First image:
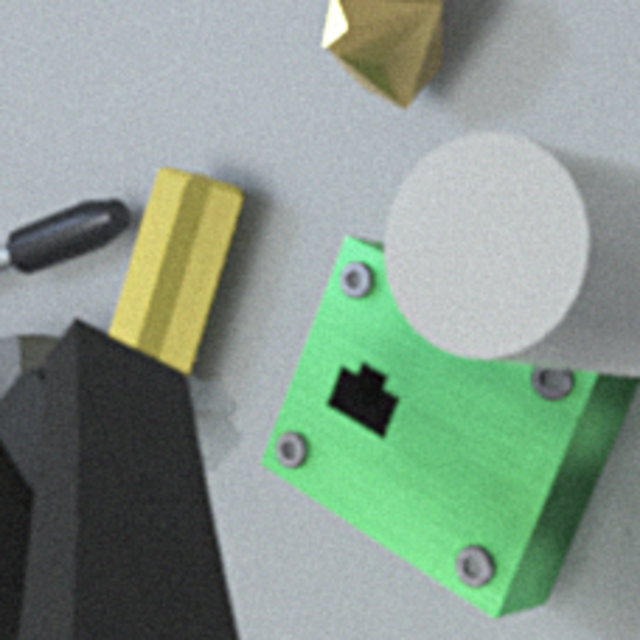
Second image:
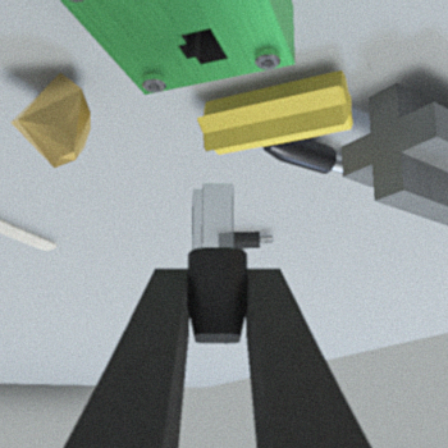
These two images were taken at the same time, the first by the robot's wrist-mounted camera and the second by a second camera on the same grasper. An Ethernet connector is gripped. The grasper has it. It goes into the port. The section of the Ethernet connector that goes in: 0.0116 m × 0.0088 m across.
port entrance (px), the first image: (362, 401)
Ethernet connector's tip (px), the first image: (206, 423)
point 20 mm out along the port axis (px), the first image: (287, 402)
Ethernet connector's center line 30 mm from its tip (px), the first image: (49, 429)
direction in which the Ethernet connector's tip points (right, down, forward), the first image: [0.62, 0.10, 0.78]
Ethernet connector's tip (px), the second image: (217, 193)
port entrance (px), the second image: (205, 47)
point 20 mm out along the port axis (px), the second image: (204, 125)
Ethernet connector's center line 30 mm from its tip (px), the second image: (217, 326)
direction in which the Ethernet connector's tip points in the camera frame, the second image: [0.00, -0.97, 0.22]
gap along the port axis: 36.8 mm
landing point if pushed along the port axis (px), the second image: (217, 44)
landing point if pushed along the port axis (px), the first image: (354, 418)

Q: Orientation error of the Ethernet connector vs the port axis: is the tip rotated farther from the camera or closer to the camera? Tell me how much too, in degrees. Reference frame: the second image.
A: farther, 1°

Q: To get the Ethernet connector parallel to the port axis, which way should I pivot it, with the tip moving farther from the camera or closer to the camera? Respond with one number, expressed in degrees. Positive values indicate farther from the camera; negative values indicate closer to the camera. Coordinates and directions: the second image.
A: -1

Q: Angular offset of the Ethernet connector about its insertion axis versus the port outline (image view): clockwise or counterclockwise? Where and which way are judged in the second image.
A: clockwise

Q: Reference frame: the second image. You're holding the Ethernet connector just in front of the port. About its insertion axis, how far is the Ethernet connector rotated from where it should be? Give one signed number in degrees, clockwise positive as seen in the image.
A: +20°

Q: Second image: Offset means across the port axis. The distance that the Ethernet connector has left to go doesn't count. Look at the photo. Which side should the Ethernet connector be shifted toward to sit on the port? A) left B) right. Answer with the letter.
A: A

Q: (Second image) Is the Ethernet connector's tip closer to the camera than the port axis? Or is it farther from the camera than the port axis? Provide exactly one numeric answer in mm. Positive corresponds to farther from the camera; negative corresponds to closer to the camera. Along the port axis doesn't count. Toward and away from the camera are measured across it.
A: -0.9

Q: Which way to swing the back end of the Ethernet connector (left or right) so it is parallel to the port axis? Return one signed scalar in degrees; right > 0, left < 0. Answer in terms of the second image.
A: 0
